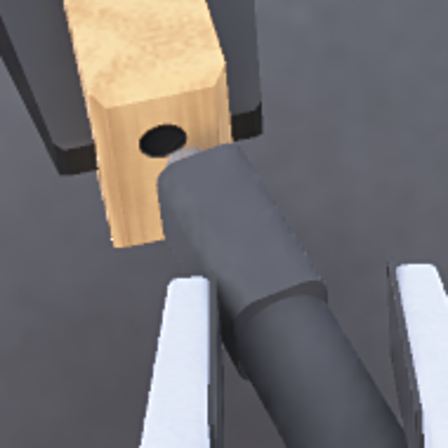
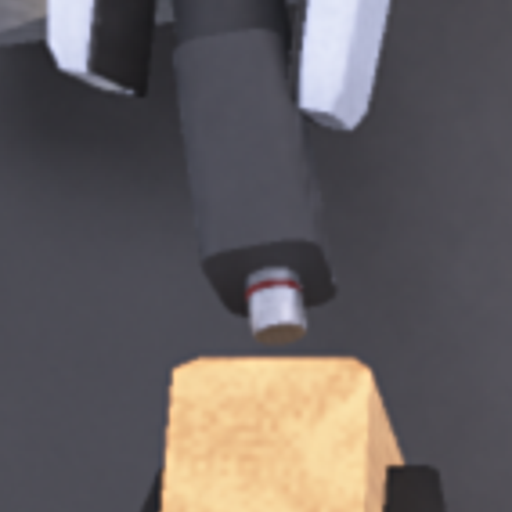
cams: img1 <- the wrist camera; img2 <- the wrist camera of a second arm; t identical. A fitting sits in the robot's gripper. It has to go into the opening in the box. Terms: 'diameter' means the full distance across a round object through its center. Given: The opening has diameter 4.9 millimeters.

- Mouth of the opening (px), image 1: (162, 141)
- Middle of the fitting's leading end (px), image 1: (184, 162)
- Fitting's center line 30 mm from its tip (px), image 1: (310, 380)
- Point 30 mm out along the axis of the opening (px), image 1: (225, 372)
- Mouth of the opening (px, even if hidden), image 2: (298, 388)
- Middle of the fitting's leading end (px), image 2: (280, 334)
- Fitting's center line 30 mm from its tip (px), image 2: (232, 21)
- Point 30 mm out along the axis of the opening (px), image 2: (316, 67)
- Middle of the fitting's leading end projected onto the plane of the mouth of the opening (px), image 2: (277, 384)
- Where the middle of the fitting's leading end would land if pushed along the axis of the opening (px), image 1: (176, 131)
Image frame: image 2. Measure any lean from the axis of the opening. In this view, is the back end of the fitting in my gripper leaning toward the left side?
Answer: Yes
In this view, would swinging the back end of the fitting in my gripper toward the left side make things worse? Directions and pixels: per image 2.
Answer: Yes
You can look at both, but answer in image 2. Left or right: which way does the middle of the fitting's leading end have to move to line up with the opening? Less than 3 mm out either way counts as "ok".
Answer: ok
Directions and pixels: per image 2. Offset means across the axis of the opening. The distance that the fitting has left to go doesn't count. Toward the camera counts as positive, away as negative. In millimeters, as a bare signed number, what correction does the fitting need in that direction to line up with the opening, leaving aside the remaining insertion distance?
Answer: -1
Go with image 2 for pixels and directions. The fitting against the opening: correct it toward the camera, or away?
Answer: away
